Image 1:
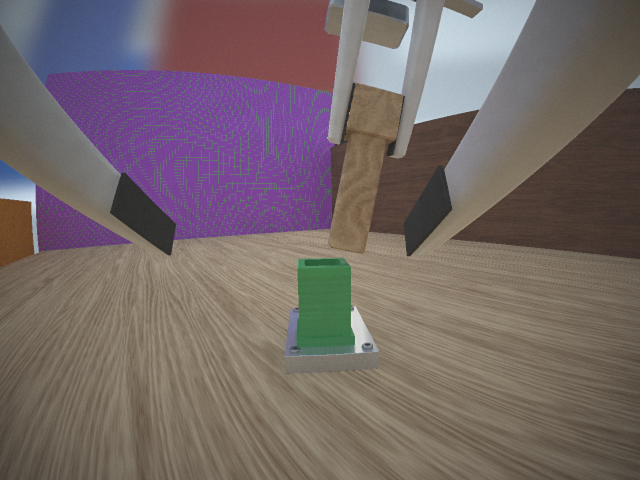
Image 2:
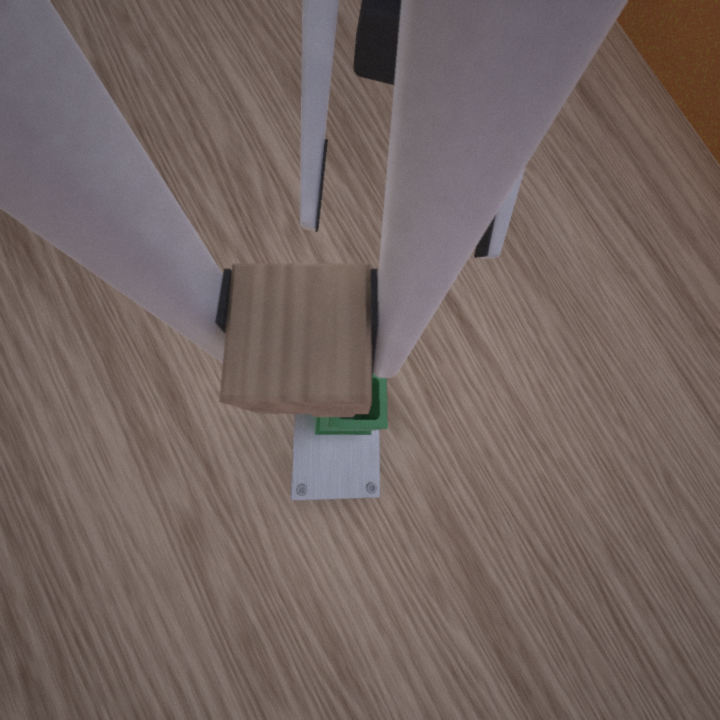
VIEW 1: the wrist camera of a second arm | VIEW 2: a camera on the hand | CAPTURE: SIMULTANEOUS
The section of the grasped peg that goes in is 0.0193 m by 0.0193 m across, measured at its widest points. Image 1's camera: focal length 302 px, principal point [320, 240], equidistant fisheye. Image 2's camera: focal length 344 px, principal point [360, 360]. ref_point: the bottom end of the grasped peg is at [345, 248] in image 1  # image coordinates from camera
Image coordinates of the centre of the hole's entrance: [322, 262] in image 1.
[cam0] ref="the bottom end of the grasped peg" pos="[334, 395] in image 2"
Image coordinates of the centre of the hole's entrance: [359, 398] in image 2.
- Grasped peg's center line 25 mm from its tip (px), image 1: [354, 205]
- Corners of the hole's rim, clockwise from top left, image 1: [304, 259], [338, 258], [342, 264], [304, 266]
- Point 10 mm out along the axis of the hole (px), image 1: [322, 244]
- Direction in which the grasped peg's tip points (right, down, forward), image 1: [-0.20, 0.98, 0.09]
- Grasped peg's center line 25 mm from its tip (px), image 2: [329, 385]
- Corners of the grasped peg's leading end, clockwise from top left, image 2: [314, 375], [354, 375], [354, 415], [312, 415]
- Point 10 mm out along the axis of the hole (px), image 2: [363, 395]
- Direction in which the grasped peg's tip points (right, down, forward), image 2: [0.00, 0.23, 0.97]
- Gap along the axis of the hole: 7 mm
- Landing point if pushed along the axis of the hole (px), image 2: [331, 397]
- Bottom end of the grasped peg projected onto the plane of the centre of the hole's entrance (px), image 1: [345, 261]
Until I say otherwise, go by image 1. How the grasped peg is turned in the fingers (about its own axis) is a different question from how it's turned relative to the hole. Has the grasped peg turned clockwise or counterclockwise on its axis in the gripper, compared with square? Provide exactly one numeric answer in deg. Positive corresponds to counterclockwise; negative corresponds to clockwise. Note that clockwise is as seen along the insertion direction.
0
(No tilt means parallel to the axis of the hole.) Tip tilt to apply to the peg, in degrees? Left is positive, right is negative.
-12°
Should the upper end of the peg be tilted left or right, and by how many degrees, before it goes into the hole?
Left, 12 degrees
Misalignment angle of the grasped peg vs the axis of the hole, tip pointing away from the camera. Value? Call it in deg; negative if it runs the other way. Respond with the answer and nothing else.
-1
